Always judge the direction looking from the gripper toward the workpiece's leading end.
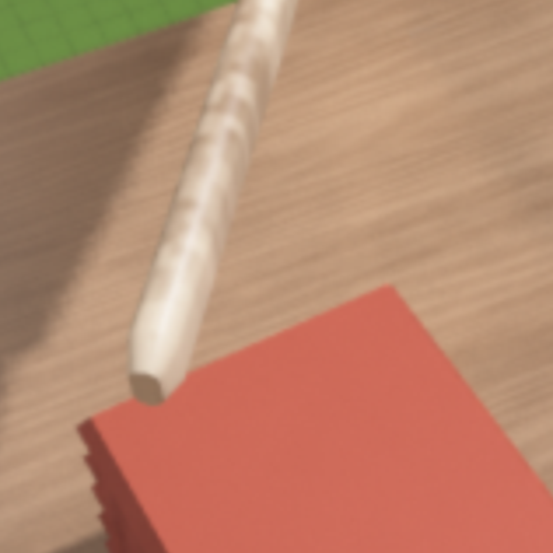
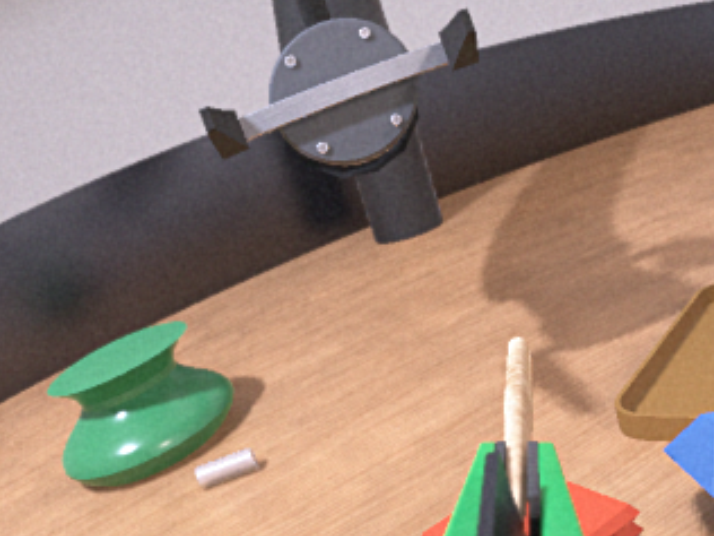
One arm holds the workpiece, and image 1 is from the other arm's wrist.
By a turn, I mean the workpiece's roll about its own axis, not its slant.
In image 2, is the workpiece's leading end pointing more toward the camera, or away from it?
Away

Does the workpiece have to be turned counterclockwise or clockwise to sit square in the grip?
Clockwise
